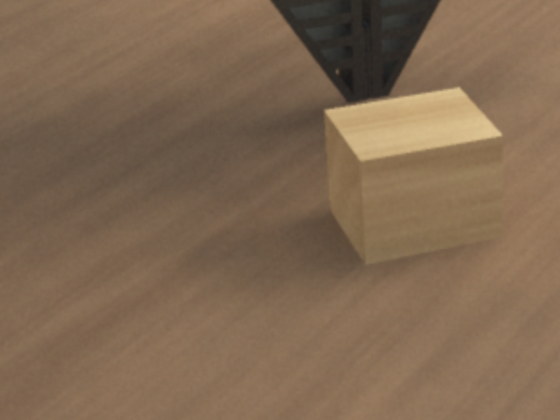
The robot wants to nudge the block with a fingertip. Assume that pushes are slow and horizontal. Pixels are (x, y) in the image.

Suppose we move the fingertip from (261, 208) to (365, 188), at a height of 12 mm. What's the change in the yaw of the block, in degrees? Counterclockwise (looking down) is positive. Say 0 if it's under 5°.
0

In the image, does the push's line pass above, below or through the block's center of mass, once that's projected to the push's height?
Through it

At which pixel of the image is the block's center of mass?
(413, 173)
